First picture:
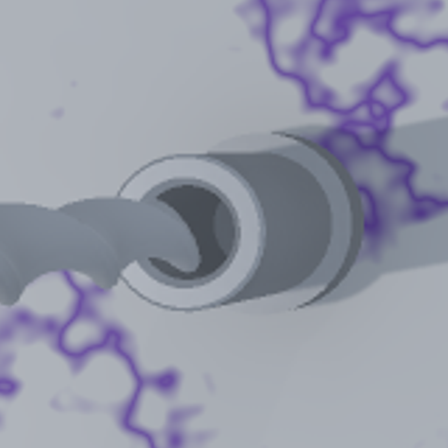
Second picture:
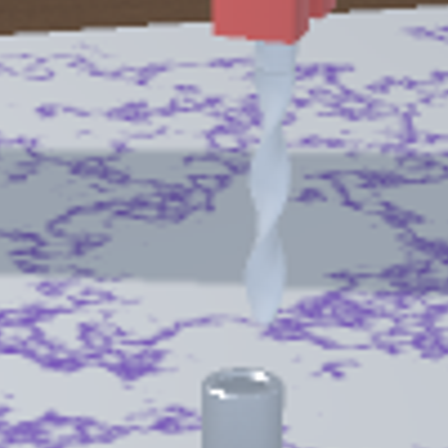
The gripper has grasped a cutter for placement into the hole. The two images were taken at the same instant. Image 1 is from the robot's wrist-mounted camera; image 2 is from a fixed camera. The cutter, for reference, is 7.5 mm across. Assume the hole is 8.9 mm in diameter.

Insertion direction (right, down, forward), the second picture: [-0.03, 0.91, 0.41]
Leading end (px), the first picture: [171, 235]
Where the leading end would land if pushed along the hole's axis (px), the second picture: [261, 383]
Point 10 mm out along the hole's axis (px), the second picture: [244, 329]
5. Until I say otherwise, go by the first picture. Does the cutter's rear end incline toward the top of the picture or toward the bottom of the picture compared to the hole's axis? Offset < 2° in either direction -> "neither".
neither
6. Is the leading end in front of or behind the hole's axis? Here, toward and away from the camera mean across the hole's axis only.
In front
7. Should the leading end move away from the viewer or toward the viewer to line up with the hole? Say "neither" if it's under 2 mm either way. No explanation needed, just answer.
Away
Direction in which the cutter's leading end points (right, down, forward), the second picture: [-0.05, 0.91, 0.41]
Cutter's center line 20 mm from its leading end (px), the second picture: [268, 211]
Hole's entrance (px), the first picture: [184, 232]
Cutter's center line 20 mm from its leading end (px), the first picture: [82, 245]
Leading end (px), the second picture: [263, 317]
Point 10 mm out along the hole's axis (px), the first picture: [144, 237]
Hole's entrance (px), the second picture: [243, 381]
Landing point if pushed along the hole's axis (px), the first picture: [220, 229]
